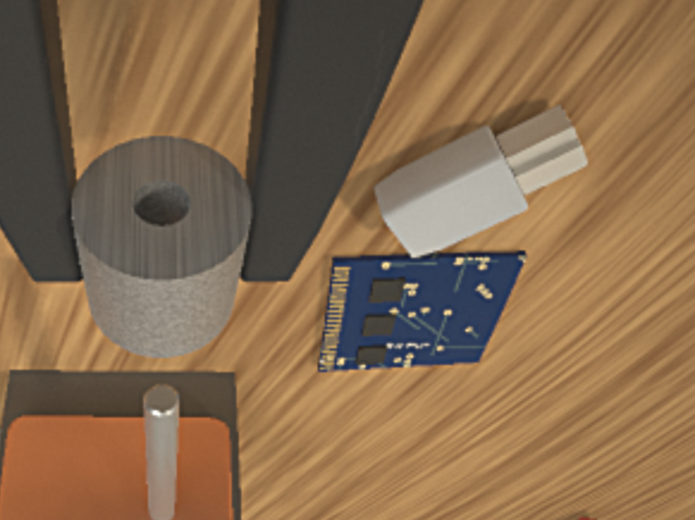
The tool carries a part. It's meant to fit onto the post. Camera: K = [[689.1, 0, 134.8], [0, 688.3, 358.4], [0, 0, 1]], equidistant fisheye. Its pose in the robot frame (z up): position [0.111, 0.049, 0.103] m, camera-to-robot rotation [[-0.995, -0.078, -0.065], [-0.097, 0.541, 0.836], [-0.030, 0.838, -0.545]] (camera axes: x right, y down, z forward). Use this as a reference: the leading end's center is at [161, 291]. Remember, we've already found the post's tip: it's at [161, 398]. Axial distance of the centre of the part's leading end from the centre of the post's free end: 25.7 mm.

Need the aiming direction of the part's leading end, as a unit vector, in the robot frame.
[-0.12, 0.98, -0.16]
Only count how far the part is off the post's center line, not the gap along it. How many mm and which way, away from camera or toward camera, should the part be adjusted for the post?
3.4 mm toward the camera.
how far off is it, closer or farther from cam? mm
farther, 3.4 mm
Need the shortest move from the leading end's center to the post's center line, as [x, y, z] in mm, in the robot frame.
[-0.1, 0.0, 3.4]
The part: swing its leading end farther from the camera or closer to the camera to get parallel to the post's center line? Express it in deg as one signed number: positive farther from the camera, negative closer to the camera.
-9
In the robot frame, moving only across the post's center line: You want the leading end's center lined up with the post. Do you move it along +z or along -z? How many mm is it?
+z, 3.4 mm
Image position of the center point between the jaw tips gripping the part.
[161, 264]
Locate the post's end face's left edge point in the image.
[146, 398]
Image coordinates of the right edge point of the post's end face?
[176, 398]
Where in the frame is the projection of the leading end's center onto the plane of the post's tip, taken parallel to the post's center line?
[161, 382]
